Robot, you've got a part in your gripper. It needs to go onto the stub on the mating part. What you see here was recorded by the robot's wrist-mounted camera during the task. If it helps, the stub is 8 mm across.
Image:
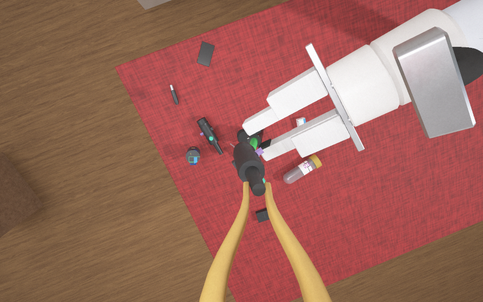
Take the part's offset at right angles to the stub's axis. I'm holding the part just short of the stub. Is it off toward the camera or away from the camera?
It's off away from the camera.
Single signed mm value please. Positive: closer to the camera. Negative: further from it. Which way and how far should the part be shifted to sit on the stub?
2.6
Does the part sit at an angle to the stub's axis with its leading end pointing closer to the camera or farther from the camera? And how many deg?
farther, 13 degrees
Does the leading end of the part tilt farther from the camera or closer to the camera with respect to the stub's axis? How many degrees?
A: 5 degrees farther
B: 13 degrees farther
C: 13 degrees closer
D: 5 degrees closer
B
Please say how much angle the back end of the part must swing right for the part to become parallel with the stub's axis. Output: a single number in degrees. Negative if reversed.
-13
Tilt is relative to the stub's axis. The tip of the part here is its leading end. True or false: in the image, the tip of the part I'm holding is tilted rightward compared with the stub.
False
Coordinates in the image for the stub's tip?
(252, 148)
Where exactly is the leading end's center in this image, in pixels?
(243, 151)
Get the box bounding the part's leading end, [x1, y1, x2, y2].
[233, 141, 252, 160]
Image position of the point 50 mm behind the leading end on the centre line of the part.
(250, 169)
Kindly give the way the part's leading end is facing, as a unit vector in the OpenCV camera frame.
[-0.11, -0.30, 0.95]
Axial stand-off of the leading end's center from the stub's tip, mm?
5.8 mm
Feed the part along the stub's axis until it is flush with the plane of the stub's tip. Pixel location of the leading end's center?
(244, 148)
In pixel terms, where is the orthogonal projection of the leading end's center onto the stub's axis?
(251, 151)
